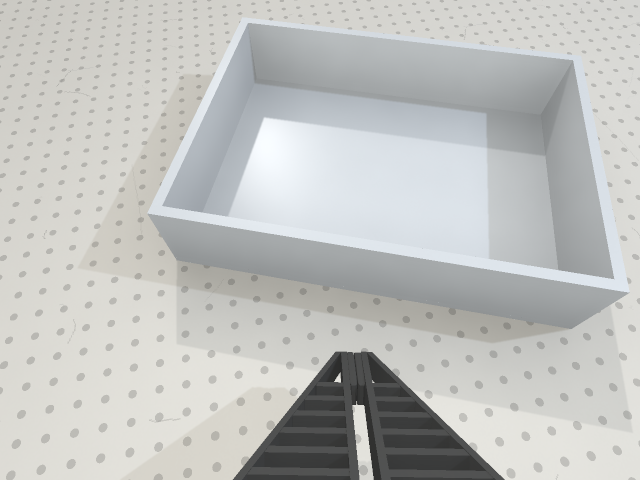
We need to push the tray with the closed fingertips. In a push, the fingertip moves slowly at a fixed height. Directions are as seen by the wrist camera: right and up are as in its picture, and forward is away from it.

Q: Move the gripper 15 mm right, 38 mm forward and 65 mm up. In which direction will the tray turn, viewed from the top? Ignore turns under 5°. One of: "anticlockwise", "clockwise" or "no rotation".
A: no rotation

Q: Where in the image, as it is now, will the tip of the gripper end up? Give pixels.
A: (383, 173)

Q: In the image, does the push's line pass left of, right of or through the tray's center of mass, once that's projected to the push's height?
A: Through it
